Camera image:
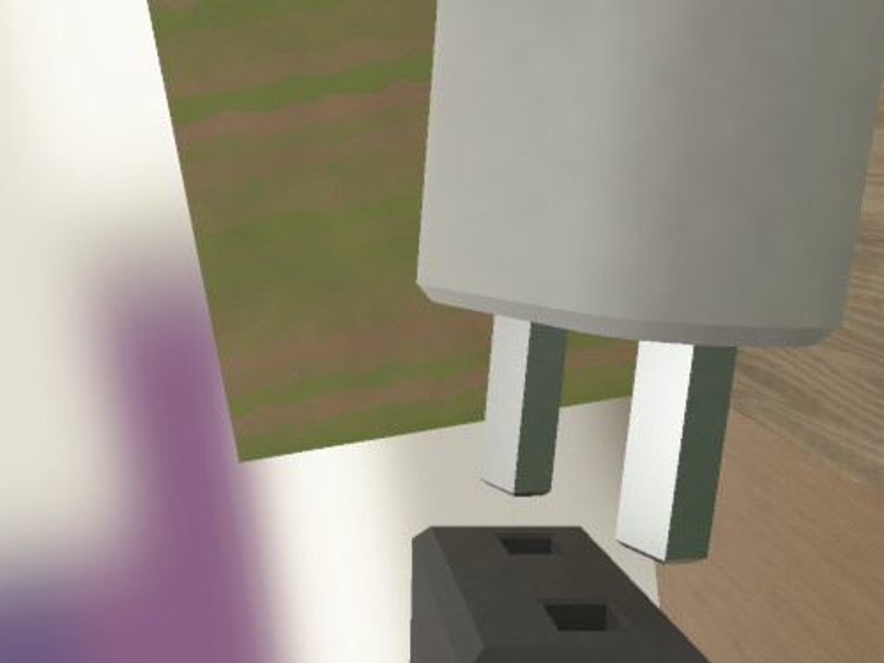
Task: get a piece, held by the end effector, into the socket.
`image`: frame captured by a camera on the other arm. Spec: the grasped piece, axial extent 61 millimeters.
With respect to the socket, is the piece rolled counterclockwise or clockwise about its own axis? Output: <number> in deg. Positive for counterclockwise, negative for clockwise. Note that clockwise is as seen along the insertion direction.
21

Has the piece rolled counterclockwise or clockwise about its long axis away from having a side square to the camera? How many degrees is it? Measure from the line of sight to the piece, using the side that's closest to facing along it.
counterclockwise, 35 degrees

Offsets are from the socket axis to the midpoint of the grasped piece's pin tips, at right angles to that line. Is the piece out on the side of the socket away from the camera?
Yes

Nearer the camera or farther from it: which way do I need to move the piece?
Nearer the camera.

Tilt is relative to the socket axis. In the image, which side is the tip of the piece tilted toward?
Left

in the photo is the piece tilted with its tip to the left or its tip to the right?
left

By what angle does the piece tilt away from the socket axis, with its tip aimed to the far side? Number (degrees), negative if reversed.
1

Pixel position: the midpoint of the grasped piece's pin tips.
(580, 519)

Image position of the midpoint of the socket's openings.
(556, 575)

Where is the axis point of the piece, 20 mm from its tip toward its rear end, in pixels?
(607, 284)

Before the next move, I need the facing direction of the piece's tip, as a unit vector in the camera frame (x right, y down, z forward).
[-0.05, 0.96, 0.26]

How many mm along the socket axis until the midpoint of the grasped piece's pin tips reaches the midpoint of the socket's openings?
4.1 mm

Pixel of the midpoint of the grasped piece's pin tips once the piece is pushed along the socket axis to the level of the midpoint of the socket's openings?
(577, 564)
